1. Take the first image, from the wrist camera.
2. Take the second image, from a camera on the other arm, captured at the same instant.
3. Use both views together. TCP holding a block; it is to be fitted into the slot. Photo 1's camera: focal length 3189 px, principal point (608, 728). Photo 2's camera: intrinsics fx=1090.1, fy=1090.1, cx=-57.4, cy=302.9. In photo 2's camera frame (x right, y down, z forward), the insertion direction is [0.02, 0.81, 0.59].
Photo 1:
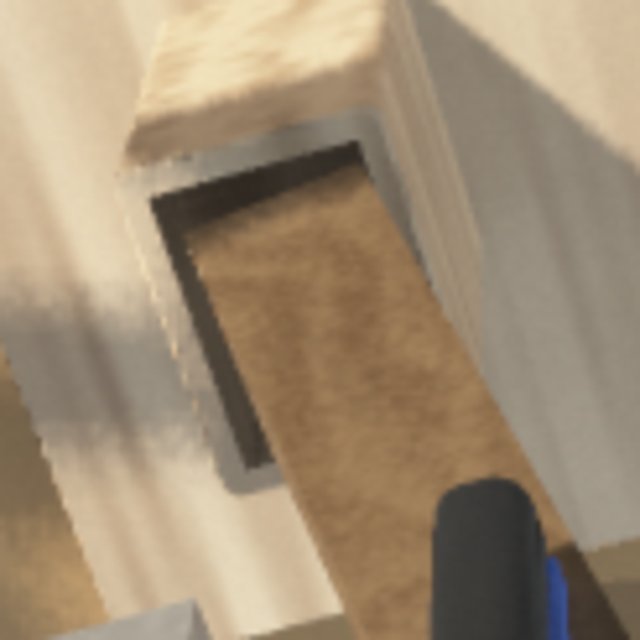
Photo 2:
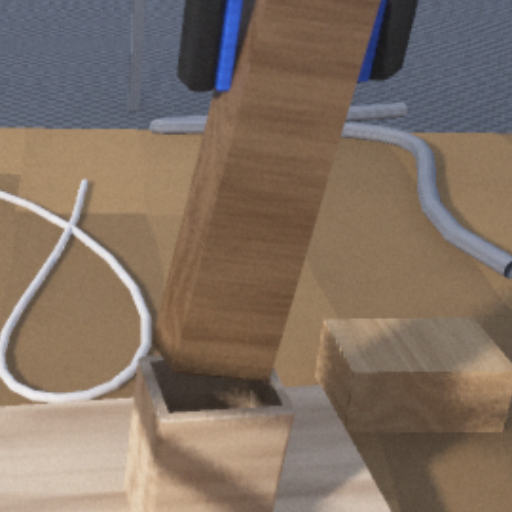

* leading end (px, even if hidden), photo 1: (313, 308)
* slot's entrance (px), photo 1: (300, 309)
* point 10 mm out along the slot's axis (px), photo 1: (293, 365)
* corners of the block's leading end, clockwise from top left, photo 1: (192, 233), (352, 168), (427, 378), (276, 440)
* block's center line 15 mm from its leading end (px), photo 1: (368, 417)
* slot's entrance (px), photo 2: (214, 382)
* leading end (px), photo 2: (208, 363)
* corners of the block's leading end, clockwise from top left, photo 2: (154, 346), (241, 355), (264, 381), (173, 372)
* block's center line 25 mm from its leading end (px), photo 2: (242, 238)
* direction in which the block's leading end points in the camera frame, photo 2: [-0.16, 0.92, 0.36]
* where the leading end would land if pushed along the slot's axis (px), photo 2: (206, 378)
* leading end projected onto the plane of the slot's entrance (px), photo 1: (315, 288)
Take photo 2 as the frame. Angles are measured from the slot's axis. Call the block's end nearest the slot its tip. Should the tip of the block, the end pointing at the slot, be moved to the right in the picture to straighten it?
Yes
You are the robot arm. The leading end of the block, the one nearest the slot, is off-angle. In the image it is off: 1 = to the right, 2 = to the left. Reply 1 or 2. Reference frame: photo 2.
2
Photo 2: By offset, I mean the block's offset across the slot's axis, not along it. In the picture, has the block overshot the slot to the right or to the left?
It has overshot to the left.
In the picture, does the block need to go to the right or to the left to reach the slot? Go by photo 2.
It needs to go to the right.
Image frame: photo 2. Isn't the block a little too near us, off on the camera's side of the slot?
No
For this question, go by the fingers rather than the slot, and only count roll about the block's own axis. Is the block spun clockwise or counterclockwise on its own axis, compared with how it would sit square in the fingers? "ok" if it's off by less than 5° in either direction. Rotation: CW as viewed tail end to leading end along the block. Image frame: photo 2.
ok
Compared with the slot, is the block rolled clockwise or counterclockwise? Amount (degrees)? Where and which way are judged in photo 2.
1° counterclockwise
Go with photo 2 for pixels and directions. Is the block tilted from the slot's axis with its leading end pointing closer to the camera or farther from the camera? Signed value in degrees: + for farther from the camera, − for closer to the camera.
-17
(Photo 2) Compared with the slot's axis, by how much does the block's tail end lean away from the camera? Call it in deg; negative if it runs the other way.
17
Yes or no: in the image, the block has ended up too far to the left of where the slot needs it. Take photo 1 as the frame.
No
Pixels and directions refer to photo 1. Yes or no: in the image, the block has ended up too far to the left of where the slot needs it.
No
